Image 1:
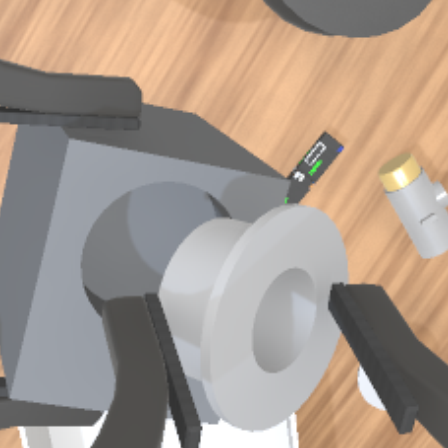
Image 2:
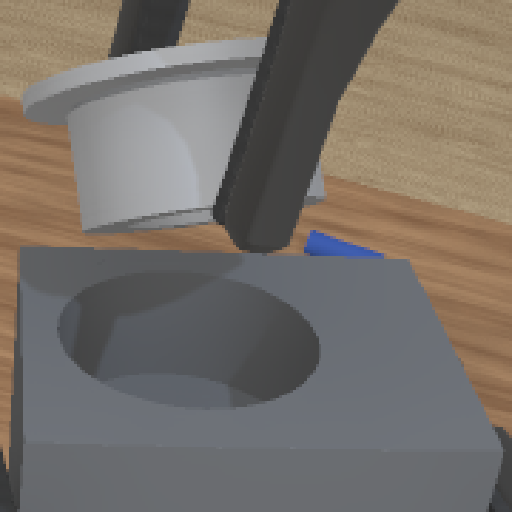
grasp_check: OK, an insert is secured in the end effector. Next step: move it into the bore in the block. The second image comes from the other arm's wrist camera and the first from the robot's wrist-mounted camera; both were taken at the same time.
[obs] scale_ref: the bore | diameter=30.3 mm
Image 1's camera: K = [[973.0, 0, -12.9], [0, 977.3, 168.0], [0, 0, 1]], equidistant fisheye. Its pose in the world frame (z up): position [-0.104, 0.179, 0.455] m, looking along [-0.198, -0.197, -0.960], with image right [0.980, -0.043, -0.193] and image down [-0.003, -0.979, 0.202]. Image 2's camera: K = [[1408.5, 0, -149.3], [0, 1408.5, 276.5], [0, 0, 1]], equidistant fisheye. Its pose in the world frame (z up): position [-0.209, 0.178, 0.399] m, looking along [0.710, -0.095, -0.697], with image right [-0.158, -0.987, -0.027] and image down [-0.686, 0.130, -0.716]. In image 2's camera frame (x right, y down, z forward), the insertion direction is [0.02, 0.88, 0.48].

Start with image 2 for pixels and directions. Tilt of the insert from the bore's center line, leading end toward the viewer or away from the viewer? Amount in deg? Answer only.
30° toward

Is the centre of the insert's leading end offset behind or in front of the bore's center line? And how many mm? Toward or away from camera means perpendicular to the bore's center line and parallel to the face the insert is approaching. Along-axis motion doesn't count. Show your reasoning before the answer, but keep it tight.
Image 2: leading end at (204, 216), bore at (189, 334)
Image 1: leading end at (211, 297), bore at (162, 261)
Let g be the gap along the axis, d the offset away from image 2's camera, and s the offset to the right in image 2
s ≈ 0.2 mm
In image 2 it looks 13.5 mm out along the axis: 0.86 g + 0.5 d = 13.5
In image 1 it looks 10.1 mm out along the axis: 0.42 g + 0.77 d + 0.48 s = 10.1
Solving: g = 11.9 mm, d = 6.5 mm
Answer: 6.5 mm behind

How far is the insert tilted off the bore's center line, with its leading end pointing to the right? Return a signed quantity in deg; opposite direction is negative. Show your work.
Leading end at (204, 216)
10 mm back along its center line: (192, 130)
If it were straight, that would be at (213, 135)
The difference has a component of 21.6 px to the left
At about 8.81 px/mm, that's 21.6 / 8.81 = 2.5 mm
Its rear end leans asin(2.5 / 10) = 14° that way, so its leading end points to the right
Answer: +14

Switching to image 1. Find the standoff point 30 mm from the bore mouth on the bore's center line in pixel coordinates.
(208, 327)

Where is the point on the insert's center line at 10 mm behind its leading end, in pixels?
(255, 311)

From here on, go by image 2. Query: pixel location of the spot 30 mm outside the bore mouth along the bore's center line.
(215, 86)

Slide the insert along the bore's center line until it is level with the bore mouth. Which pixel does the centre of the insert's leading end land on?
(194, 306)

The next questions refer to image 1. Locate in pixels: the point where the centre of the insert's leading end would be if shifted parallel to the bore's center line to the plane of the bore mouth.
(192, 273)

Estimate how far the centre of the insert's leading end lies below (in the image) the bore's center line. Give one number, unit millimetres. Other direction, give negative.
+2.6

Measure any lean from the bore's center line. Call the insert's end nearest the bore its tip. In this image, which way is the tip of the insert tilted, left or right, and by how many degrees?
Left, 32 degrees

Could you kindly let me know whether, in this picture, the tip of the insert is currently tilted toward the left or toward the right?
The tip is tilted toward the left.

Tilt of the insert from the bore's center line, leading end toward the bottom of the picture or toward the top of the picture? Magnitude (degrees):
3° down
